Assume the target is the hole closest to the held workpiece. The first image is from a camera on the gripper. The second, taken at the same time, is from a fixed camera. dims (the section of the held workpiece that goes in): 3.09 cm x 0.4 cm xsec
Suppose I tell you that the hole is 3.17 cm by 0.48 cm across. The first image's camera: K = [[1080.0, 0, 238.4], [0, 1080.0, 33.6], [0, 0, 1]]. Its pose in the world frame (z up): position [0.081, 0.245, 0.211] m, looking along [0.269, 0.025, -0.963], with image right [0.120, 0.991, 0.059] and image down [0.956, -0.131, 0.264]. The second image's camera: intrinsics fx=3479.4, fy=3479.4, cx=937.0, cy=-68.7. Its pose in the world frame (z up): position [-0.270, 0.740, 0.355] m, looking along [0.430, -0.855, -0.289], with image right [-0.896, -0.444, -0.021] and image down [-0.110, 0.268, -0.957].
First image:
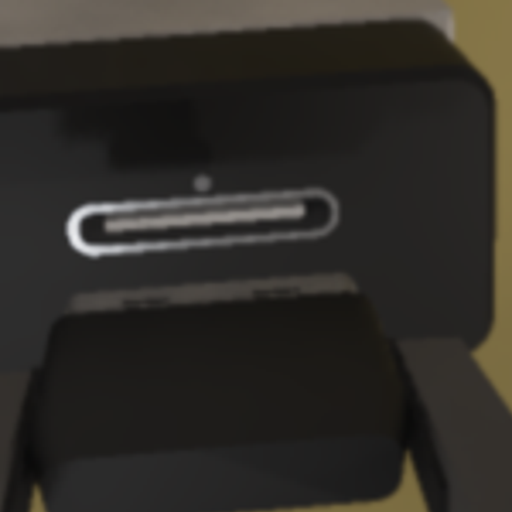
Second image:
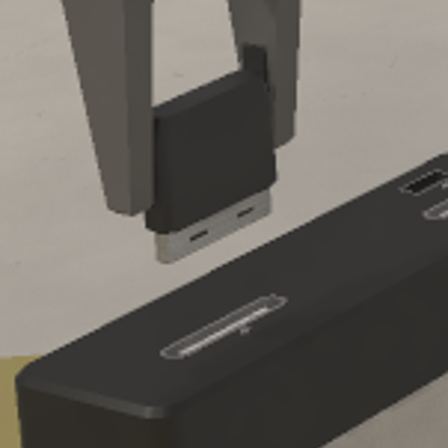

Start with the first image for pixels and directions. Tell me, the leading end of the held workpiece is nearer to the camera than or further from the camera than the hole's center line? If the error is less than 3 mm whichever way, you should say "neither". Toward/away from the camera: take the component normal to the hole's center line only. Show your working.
The first image: leading end at (211, 299), hole at (205, 221)
The second image: leading end at (215, 236), hole at (224, 326)
Let g be the gap along the axis, d the offset away from the first image's camera, and s the offset to the right in the first image
s ≈ 0.1 mm
In the first image it looks 8.3 mm out along the axis: 0.43 g + 0.9 d = 8.3
In the second image it looks 17.4 mm out along the axis: 0.92 g + 0.26 d - 0.28 s = 17.4
Solving: g = 18.9 mm, d = 0.2 mm
So: neither
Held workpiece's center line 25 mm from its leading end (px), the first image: (221, 447)
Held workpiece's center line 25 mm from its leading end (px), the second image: (204, 115)
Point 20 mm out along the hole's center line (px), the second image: (216, 231)
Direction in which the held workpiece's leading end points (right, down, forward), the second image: [0.02, 0.96, 0.29]
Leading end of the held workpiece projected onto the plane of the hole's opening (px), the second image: (223, 326)
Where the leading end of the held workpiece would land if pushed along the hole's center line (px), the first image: (206, 223)

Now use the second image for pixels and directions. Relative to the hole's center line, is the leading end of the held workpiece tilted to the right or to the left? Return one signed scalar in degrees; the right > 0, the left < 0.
0
